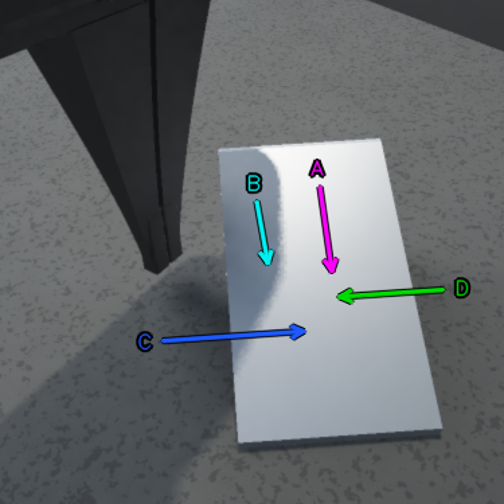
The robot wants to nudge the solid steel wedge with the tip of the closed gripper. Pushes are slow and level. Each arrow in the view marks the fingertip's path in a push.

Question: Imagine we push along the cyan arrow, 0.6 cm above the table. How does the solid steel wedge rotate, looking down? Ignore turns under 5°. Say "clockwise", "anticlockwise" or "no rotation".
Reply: anticlockwise
